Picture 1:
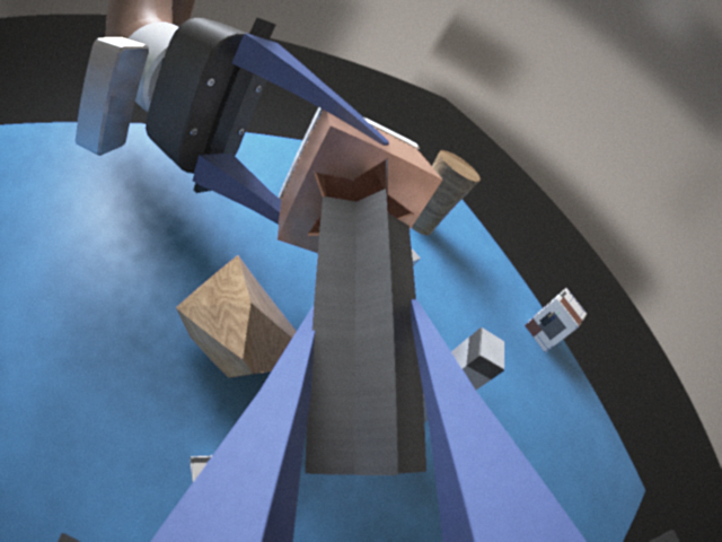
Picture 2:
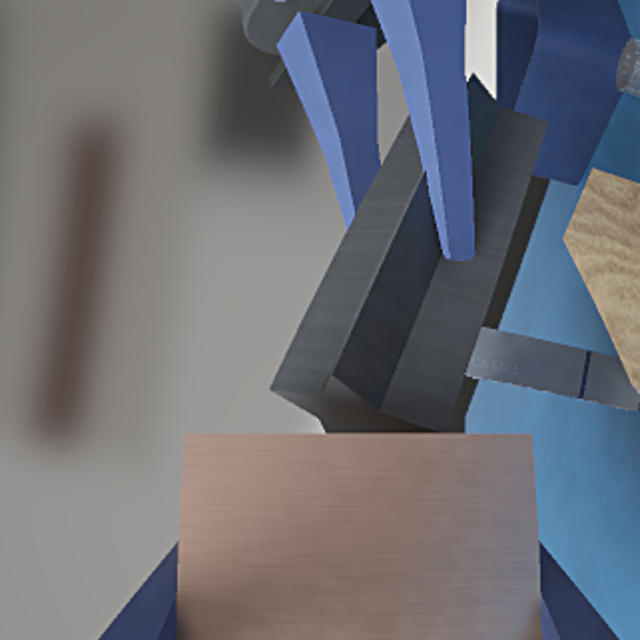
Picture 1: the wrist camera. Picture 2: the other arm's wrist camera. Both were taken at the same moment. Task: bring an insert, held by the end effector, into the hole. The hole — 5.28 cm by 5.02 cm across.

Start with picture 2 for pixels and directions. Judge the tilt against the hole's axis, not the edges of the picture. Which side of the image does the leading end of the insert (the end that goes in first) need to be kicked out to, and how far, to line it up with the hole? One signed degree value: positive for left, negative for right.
-21°
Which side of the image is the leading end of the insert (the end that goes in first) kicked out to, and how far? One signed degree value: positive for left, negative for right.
21°
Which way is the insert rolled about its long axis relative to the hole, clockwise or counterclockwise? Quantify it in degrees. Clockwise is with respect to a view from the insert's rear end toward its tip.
Counterclockwise, 3°
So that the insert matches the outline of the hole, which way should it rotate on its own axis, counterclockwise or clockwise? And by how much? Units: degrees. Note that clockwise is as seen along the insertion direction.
Clockwise, 3°
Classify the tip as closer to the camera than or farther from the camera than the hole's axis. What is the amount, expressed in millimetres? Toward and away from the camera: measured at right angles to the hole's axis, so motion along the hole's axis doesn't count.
Closer, 0.3 mm
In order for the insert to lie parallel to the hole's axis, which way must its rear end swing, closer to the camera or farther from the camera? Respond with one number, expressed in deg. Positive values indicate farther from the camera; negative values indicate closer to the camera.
-2
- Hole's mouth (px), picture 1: [358, 208]
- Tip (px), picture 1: [361, 220]
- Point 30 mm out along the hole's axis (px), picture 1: [368, 242]
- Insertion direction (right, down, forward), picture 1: [-0.14, -0.61, 0.78]
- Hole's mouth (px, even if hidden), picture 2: [358, 472]
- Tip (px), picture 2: [359, 423]
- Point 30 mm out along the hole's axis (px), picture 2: [358, 352]
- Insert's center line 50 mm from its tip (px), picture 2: [426, 259]
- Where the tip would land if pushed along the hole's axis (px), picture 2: [359, 472]
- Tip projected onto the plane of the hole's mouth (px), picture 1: [357, 208]
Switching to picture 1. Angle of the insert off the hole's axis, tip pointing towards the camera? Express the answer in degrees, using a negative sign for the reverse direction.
18
